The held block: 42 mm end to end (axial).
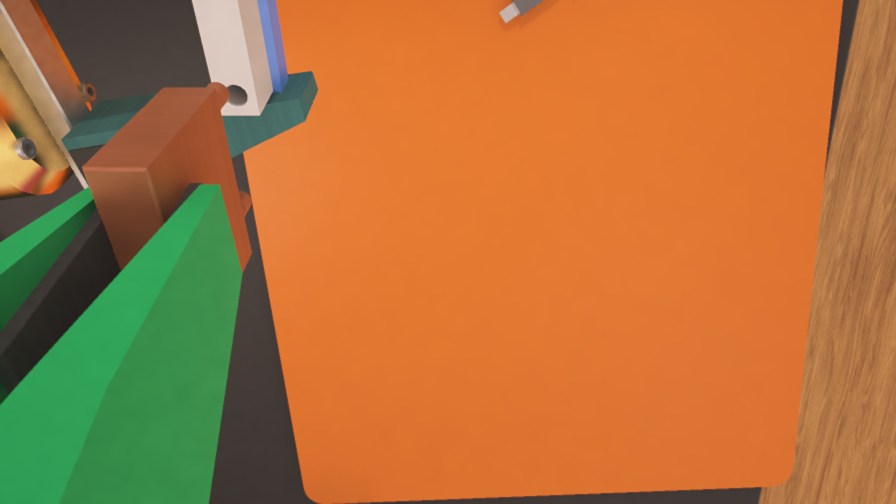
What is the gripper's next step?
Swing the held block's back end 2° down in the image, pivoting on its leading end. Shift the held block 1.9 cm up in the image. Then push it straight in.

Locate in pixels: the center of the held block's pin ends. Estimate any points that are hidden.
(230, 147)

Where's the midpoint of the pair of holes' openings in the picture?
(223, 39)

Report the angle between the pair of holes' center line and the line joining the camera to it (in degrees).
27°

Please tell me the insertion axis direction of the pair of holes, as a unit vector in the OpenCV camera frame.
[0.00, -0.61, 0.79]

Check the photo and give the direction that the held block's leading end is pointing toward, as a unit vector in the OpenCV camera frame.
[0.02, -0.58, 0.81]

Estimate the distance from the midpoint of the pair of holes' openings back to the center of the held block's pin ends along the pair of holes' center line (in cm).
0.9 cm

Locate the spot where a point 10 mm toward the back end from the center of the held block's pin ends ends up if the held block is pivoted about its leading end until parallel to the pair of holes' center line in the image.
(216, 173)

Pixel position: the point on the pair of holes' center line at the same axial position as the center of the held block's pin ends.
(209, 57)

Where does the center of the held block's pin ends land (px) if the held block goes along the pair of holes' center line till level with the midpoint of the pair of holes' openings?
(242, 127)
